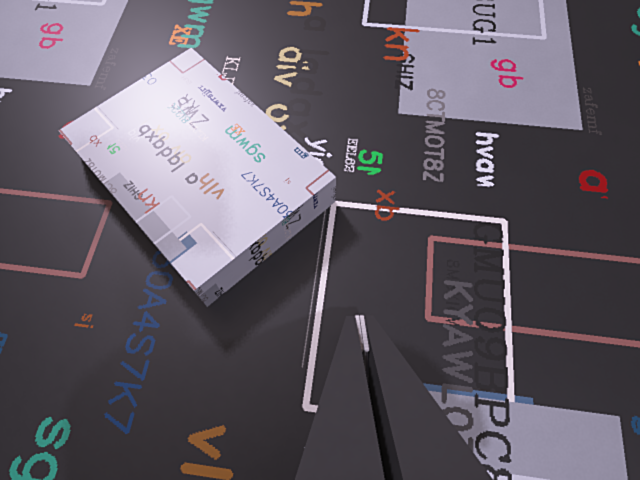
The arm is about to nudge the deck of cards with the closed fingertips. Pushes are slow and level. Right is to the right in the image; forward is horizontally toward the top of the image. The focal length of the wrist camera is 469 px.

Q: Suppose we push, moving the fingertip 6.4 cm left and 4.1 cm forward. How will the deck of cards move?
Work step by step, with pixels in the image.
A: The push goes from (359, 329) to (189, 224).
In the image, it goes mostly left.
The center of mass is at (198, 166).
The push's line passes below the center of mass.
Pushing left, below the center of mass, turns it clockwise.
Answer: It slides, and turns clockwise by about 20° (seen from above).

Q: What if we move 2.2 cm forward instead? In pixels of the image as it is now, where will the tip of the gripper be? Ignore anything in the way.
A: (357, 270)

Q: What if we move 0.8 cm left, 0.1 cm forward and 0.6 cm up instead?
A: (334, 323)
